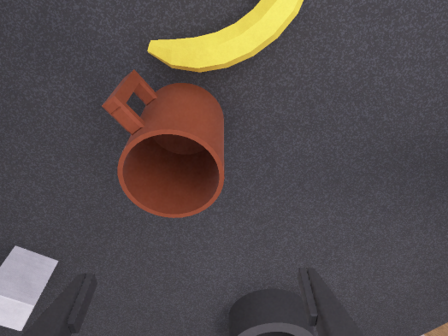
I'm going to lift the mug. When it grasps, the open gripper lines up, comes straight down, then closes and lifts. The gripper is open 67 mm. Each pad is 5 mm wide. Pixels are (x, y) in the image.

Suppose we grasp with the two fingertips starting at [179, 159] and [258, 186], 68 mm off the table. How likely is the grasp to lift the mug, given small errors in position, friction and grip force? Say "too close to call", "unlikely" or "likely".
likely
